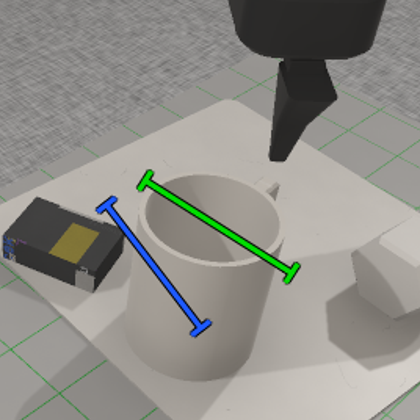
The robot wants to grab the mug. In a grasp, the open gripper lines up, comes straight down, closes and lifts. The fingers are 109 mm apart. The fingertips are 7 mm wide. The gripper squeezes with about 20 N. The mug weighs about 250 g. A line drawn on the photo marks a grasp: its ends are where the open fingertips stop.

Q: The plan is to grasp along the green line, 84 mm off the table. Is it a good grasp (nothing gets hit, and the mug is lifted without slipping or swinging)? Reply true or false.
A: true
